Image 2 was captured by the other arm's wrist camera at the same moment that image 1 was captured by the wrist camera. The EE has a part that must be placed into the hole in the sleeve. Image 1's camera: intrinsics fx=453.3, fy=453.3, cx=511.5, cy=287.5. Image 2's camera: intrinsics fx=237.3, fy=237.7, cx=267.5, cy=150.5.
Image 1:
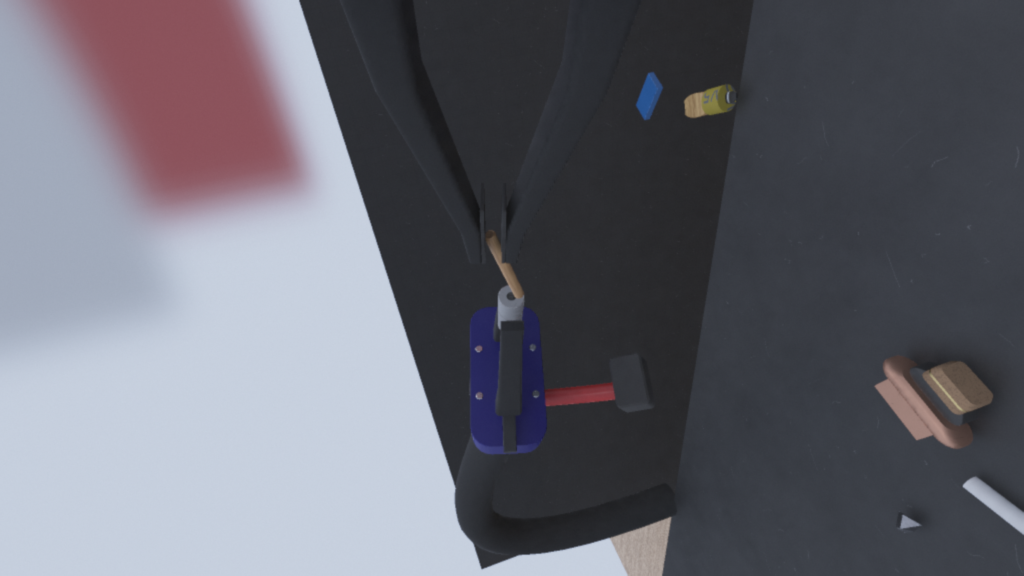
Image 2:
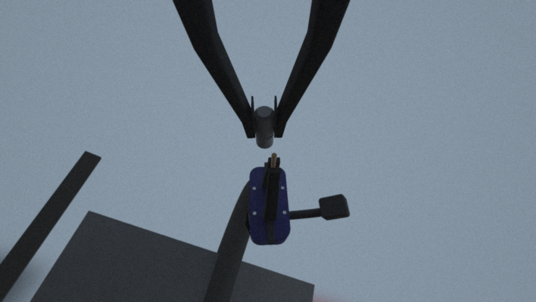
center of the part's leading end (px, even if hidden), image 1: (519, 294)
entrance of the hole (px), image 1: (511, 296)
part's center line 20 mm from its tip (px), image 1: (508, 273)
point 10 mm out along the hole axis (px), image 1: (512, 286)
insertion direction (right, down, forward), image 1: [-0.03, 0.46, 0.89]
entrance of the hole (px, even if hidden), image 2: (264, 141)
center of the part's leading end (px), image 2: (274, 155)
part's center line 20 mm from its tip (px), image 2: (273, 160)
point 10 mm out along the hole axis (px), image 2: (264, 148)
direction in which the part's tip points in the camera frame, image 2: [0.00, -0.26, -0.96]
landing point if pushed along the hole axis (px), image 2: (274, 144)
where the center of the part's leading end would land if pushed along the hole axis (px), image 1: (517, 309)

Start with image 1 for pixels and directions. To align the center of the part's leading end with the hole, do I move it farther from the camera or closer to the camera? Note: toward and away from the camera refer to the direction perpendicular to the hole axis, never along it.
farther

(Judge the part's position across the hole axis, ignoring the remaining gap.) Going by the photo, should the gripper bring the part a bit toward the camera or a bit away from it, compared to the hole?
A bit away from the camera, 7 mm.

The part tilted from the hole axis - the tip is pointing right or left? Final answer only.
right

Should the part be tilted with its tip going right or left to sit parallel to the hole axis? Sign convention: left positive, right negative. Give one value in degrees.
15

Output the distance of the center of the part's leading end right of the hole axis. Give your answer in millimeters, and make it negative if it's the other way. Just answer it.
4

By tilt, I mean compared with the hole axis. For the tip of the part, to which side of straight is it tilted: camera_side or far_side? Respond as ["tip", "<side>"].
["tip", "far_side"]

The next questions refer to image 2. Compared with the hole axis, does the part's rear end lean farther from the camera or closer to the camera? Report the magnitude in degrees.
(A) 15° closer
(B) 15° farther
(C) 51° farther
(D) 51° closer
B

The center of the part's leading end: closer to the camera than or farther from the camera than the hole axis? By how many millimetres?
2 mm closer
